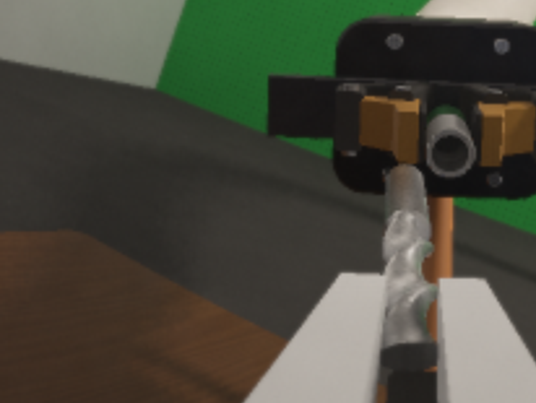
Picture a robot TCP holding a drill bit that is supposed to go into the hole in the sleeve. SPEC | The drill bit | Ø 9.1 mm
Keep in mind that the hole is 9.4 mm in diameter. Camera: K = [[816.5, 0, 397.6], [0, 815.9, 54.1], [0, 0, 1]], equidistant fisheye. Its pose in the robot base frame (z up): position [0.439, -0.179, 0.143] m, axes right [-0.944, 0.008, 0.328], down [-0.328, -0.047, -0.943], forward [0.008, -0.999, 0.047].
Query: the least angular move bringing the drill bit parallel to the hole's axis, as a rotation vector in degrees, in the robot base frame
[-1, 0, -2]

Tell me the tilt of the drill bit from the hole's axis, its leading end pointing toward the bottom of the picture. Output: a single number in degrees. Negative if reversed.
1

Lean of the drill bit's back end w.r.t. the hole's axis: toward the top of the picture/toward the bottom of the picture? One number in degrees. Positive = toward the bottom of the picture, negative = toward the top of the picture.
-1

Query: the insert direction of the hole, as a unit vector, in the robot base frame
[0.00, -0.99, 0.12]

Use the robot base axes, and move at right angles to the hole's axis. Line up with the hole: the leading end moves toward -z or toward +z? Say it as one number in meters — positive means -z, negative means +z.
-0.0090

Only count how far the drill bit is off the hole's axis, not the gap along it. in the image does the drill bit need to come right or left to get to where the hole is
right

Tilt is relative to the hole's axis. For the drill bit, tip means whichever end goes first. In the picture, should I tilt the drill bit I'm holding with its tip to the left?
No

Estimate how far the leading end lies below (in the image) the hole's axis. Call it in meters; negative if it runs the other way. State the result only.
0.0057

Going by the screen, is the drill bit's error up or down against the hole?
The error is down on the screen.

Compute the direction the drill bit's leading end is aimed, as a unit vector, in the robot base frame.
[0.03, -0.99, 0.10]
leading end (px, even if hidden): (404, 181)
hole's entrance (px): (450, 153)
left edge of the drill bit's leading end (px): (390, 181)
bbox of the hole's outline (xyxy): [431, 135, 468, 171]
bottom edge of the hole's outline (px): (450, 172)
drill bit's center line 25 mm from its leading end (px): (406, 206)
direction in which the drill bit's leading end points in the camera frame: [0.00, -0.06, 1.00]
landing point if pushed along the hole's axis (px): (405, 175)
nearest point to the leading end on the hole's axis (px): (451, 159)
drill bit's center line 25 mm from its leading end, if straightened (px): (402, 207)
